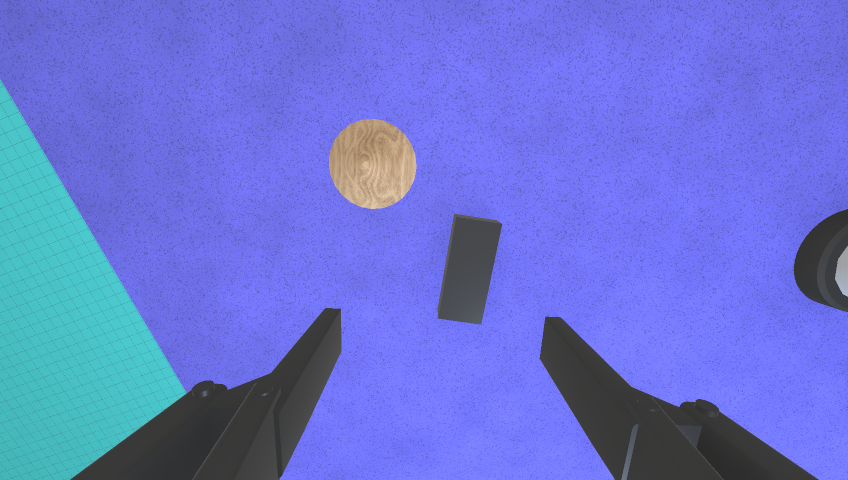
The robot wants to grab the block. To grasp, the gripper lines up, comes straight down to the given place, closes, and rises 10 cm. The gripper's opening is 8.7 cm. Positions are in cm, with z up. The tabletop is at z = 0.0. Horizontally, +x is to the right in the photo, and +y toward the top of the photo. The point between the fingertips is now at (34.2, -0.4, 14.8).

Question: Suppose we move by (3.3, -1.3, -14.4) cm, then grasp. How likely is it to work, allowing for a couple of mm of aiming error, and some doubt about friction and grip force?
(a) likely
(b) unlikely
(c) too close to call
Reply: a
